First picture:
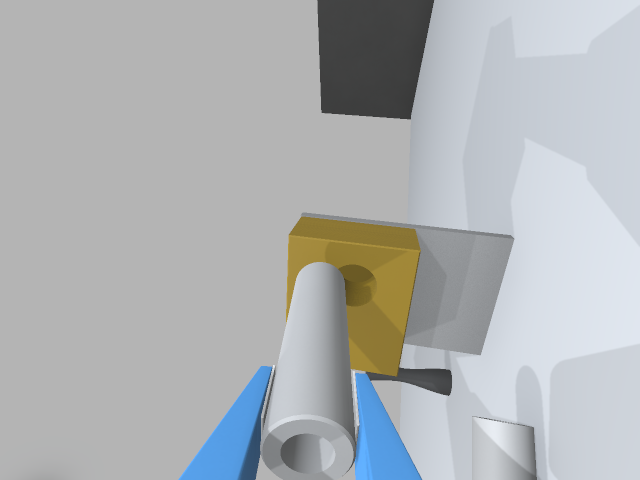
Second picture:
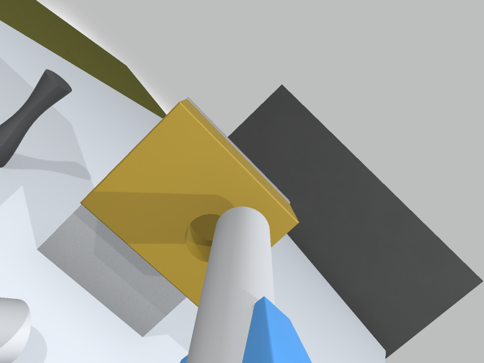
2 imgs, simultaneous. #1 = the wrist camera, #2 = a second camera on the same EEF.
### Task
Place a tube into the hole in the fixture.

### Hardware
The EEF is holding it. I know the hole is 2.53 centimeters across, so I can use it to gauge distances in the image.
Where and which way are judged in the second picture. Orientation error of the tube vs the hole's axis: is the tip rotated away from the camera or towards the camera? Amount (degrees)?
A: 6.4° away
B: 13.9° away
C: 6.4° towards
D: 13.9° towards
C

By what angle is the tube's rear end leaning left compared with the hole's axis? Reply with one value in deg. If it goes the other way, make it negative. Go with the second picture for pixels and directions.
3.8

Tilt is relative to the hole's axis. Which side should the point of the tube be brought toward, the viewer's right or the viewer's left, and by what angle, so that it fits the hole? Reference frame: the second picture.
The viewer's left, 3.8°

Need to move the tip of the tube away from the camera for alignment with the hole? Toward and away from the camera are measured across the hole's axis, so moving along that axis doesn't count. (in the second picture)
Yes

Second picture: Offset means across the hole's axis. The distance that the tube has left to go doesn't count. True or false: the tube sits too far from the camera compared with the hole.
False
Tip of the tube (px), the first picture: (320, 284)
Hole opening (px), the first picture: (353, 286)
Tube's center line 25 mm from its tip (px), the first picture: (318, 311)
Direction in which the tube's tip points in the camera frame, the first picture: [0.03, -0.34, 0.94]
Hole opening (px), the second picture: (210, 238)
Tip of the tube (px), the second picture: (242, 231)
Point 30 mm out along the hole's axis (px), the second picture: (207, 266)
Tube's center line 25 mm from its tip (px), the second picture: (240, 260)
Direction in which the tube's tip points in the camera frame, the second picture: [0.03, -0.34, 0.94]
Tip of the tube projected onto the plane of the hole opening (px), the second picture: (241, 222)
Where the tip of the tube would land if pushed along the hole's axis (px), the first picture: (323, 274)
